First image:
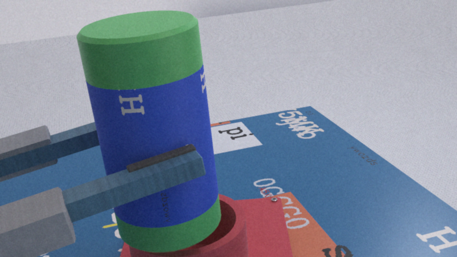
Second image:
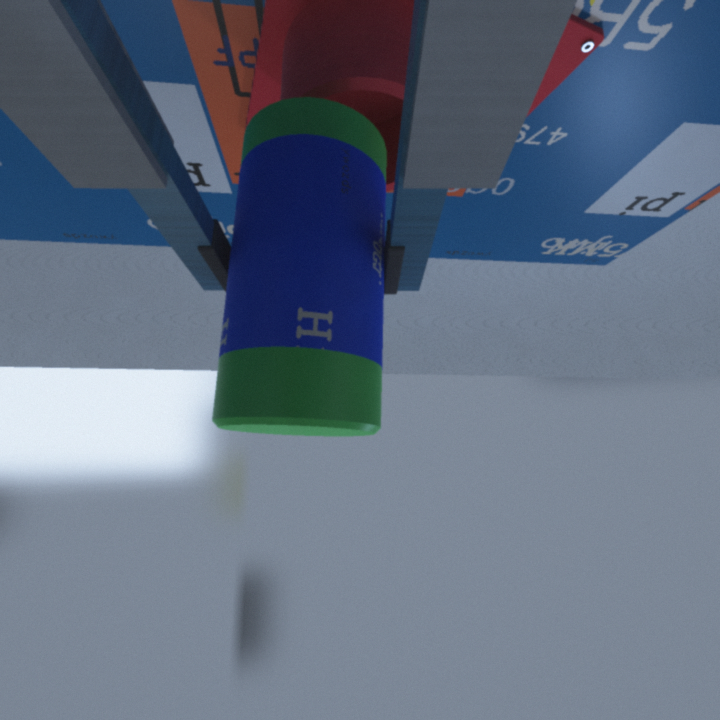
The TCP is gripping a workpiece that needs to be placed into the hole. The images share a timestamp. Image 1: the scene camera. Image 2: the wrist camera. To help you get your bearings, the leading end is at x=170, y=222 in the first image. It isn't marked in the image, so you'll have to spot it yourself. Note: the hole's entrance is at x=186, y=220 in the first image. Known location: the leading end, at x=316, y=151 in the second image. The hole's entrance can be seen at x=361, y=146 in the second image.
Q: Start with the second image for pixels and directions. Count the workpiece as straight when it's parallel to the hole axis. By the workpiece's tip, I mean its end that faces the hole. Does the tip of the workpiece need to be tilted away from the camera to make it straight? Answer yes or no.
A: no
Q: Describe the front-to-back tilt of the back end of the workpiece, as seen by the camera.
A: Leaning toward the camera
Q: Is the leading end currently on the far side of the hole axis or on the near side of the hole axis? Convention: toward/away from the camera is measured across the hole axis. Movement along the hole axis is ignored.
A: Near side
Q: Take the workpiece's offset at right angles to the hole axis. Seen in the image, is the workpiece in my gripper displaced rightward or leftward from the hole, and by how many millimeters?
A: Leftward, 19 mm
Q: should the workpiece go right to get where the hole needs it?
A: yes
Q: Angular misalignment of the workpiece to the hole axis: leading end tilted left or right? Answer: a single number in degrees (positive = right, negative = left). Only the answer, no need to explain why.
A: +1.8
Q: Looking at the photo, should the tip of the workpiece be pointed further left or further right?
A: It should be pointed further left.
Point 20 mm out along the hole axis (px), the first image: x=182, y=191
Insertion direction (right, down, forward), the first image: [0.08, 0.92, 0.38]
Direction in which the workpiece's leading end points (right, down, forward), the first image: [0.09, 0.91, 0.41]
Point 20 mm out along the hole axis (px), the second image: x=361, y=187
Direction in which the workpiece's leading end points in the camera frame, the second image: [0.03, -0.97, 0.23]
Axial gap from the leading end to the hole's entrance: 13 mm
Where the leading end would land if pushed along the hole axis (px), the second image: x=317, y=123
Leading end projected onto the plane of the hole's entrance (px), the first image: x=173, y=242
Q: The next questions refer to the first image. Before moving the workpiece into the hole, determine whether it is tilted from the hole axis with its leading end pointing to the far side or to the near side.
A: Far side
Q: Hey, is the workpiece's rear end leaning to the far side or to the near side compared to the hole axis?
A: Near side
